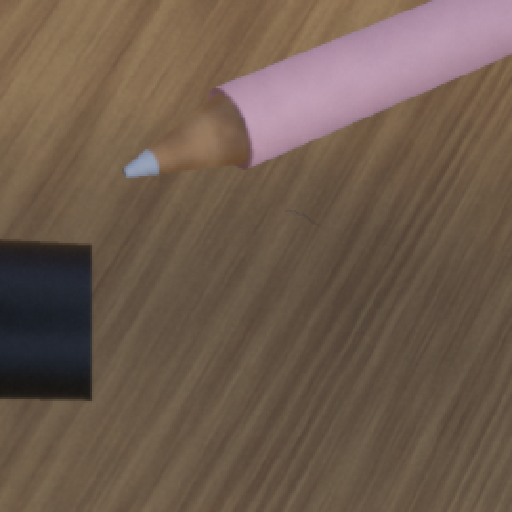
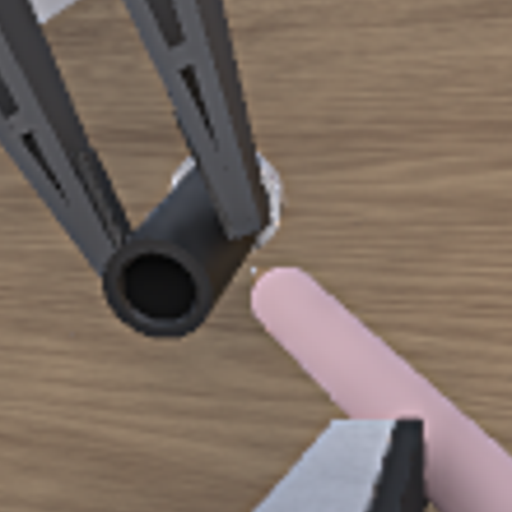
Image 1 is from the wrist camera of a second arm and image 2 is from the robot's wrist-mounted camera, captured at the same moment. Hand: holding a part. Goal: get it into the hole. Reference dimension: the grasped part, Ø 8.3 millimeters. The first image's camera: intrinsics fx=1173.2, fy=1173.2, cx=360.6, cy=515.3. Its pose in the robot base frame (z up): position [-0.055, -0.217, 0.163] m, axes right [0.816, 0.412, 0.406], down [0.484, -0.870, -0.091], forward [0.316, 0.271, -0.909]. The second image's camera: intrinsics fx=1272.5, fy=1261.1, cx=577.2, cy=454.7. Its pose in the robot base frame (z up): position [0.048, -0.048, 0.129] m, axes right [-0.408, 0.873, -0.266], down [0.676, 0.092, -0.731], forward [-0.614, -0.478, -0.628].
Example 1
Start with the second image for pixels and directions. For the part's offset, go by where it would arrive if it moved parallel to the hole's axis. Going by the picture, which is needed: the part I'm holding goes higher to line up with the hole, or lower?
lower
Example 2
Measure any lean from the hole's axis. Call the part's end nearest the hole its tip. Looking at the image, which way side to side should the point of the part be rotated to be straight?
Right
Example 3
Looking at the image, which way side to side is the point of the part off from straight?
Left
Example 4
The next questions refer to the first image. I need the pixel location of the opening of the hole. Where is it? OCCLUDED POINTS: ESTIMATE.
(91, 323)
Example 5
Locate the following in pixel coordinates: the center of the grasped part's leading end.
(124, 173)
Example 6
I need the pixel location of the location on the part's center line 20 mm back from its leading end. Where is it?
(296, 101)
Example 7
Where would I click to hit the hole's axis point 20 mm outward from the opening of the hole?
(299, 330)
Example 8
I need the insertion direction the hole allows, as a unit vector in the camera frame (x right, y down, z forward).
[-0.97, 0.00, -0.22]
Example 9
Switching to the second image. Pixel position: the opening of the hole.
(157, 290)
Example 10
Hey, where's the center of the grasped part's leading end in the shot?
(254, 269)
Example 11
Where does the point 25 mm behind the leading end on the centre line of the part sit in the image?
(320, 334)
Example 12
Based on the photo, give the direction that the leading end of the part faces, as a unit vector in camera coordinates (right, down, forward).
[-0.50, -0.41, 0.76]
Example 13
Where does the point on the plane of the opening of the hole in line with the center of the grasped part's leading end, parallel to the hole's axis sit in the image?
(259, 261)
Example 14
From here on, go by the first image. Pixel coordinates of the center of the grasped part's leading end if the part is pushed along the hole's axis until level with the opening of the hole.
(91, 171)
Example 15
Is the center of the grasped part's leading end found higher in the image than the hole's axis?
yes
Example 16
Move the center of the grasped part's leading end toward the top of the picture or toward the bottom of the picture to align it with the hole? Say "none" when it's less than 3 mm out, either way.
down
